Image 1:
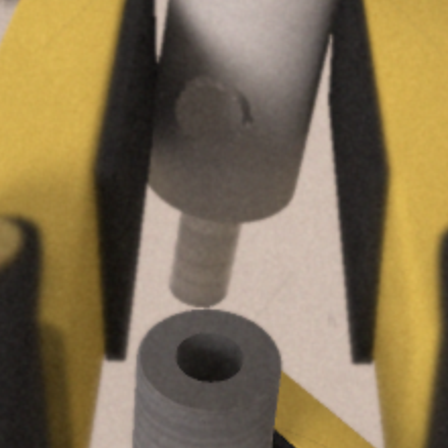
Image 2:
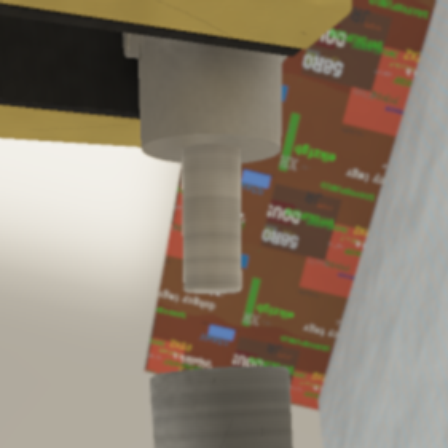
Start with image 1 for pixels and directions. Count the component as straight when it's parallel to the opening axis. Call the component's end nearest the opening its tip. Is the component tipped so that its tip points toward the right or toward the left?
Its tip points toward the left.
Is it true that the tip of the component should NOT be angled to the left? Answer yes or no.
yes
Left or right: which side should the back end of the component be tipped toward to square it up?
Left
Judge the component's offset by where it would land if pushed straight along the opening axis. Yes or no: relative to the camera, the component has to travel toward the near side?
Yes
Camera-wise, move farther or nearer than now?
Nearer
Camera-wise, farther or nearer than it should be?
Farther
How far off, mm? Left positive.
1.9 mm
